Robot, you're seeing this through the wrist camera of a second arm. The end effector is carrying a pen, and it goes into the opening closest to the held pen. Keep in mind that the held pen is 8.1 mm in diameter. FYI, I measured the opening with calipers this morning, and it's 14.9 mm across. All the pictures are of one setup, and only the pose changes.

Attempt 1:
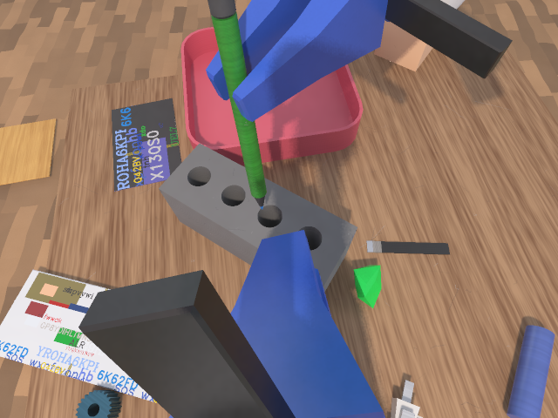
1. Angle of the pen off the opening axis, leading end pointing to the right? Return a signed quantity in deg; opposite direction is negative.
2

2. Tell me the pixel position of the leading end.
[262, 209]

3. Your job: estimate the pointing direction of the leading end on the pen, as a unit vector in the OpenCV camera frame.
[0.08, 0.60, 0.79]

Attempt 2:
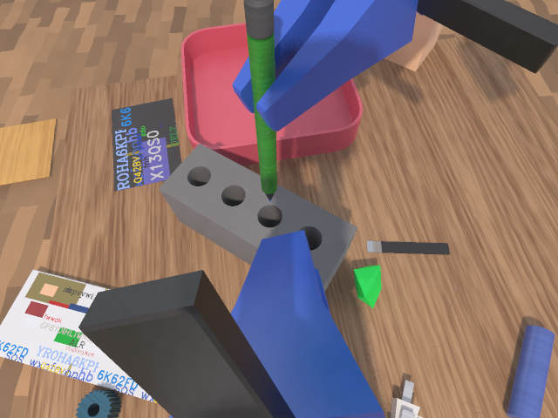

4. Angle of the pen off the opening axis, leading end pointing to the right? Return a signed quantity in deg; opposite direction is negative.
-1

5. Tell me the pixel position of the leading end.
[270, 201]

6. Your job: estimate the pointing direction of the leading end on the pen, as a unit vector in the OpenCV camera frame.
[0.01, 0.47, 0.88]

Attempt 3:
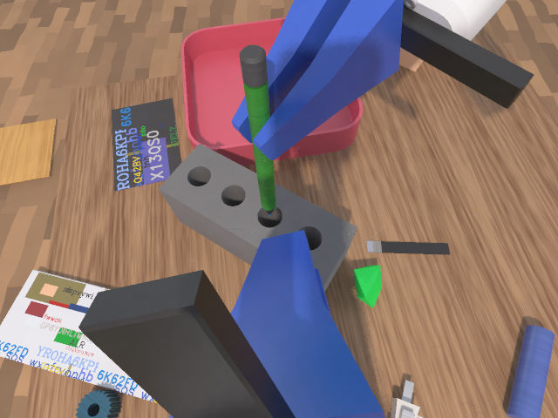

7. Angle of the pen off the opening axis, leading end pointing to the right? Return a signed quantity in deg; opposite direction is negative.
0

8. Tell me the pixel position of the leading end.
[269, 215]

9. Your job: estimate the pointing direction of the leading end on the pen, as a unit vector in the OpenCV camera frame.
[0.02, 0.46, 0.89]

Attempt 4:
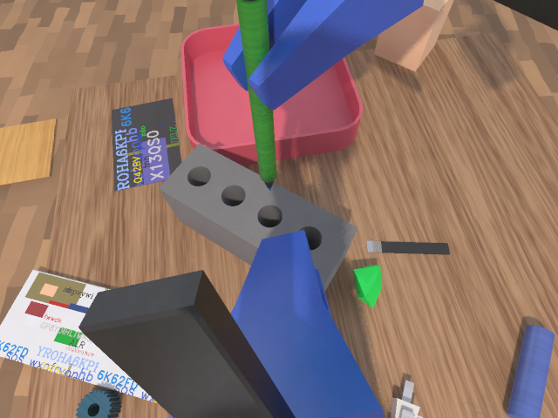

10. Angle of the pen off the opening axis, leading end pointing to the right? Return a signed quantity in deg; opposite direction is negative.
0

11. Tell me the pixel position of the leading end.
[269, 190]

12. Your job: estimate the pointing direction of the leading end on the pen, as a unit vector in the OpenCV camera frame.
[0.02, 0.46, 0.89]

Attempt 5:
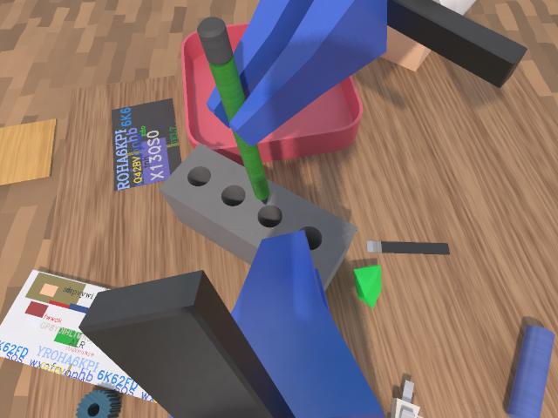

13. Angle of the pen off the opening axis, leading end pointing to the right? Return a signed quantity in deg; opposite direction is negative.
5

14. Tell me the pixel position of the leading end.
[266, 205]

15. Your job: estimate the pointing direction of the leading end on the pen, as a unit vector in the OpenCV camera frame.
[0.10, 0.43, 0.90]
